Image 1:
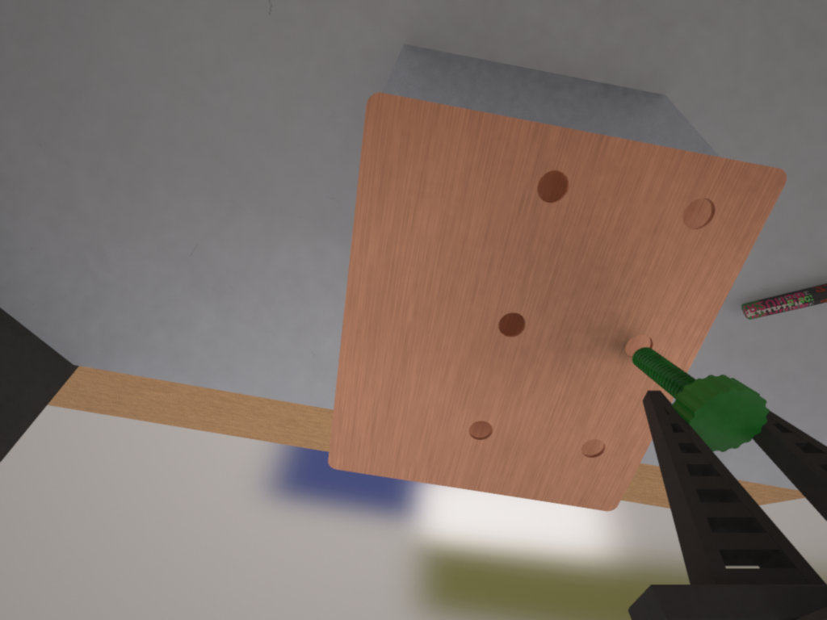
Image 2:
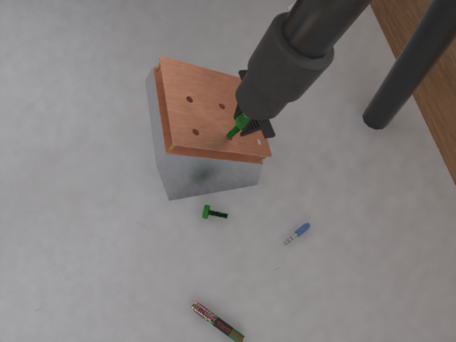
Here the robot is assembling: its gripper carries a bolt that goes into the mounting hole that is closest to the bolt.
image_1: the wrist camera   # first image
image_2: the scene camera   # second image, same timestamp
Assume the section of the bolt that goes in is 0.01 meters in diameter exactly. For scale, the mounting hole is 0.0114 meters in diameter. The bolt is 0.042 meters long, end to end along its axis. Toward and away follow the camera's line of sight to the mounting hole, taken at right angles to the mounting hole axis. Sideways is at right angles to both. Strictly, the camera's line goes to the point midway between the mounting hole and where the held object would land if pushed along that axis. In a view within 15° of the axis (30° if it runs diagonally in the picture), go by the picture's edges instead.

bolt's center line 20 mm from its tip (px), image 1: (676, 382)
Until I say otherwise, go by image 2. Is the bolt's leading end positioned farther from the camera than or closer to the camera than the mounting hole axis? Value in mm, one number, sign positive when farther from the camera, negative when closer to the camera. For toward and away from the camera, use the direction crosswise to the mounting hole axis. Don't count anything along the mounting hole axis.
-3
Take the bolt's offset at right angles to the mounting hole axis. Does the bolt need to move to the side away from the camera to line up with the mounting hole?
Yes
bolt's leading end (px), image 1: (643, 356)
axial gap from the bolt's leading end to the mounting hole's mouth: 3 mm
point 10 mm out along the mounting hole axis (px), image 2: (233, 133)
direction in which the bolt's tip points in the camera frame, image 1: [0.00, -0.35, 0.94]
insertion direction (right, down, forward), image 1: [0.03, -0.35, 0.94]
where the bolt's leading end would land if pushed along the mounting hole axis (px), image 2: (227, 137)
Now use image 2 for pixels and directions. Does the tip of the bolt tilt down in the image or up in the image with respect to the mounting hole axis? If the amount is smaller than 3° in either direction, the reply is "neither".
neither
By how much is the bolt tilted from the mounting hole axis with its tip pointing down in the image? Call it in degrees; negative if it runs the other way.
-1
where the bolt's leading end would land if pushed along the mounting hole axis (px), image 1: (638, 353)
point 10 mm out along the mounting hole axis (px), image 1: (653, 357)
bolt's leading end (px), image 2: (229, 136)
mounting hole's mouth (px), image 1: (639, 346)
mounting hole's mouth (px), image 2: (229, 137)
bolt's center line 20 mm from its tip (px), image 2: (236, 129)
